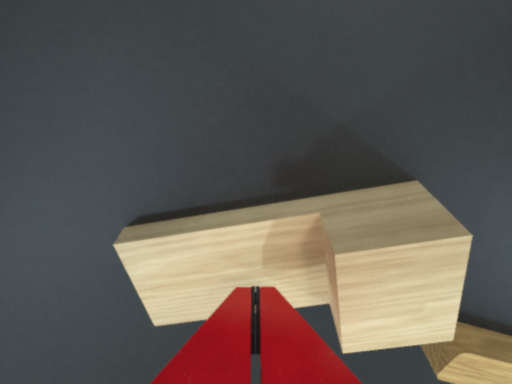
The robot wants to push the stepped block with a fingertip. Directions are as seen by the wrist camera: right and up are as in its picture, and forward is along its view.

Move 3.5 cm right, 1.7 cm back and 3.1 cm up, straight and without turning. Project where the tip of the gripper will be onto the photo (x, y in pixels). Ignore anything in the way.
(349, 229)

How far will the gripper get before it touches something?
About 2.3 cm
